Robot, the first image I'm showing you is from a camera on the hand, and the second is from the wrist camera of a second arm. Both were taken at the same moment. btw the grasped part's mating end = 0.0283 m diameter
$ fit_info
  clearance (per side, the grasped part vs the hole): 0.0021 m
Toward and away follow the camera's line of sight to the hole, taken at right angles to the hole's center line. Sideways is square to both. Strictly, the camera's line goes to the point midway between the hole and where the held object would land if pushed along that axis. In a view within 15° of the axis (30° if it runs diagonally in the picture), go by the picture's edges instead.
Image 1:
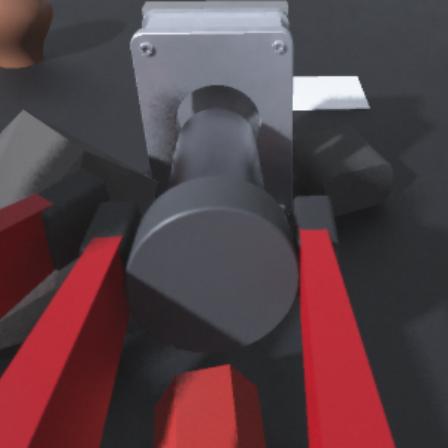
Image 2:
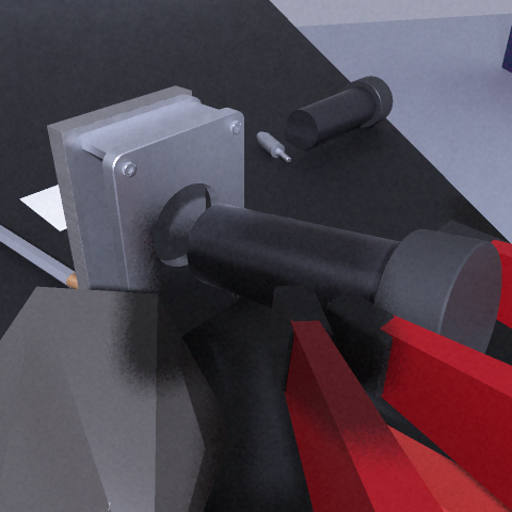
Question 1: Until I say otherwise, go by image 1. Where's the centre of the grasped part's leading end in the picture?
(217, 144)

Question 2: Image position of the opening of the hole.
(218, 122)

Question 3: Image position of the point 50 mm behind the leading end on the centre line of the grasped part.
(216, 208)

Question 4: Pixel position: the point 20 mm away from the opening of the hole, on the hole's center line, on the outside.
(216, 149)

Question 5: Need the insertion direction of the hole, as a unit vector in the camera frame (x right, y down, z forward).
[-0.11, -0.50, 0.86]

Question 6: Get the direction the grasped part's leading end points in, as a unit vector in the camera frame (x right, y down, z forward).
[-0.17, -0.34, 0.93]

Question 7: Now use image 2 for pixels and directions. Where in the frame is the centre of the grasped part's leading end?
(216, 244)

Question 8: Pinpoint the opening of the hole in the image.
(189, 225)

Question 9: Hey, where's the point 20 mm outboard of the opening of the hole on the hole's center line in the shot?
(227, 247)

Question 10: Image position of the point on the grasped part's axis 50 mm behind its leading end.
(342, 280)

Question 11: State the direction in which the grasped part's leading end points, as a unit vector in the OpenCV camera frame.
[-0.68, -0.18, 0.71]

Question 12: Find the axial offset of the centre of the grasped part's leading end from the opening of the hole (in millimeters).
14.6 mm

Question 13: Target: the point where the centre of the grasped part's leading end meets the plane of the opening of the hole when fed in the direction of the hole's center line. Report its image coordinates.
(189, 228)

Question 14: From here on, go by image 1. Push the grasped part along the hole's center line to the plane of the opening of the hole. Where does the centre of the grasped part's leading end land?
(218, 125)

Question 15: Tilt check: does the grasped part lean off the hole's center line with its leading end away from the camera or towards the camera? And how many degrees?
Away, 10.8°

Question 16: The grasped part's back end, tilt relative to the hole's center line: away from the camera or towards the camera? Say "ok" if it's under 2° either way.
Towards

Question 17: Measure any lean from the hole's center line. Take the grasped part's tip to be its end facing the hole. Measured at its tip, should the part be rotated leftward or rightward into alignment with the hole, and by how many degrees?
Rightward, 1.6°

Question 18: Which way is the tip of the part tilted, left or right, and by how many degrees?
Left, 1.6 degrees

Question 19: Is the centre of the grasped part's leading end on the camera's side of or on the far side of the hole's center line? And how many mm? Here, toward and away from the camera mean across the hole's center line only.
Far side, 1.2 mm

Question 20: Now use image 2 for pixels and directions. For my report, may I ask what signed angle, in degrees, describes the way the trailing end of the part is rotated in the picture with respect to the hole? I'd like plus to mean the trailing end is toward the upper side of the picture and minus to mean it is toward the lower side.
+9.7°
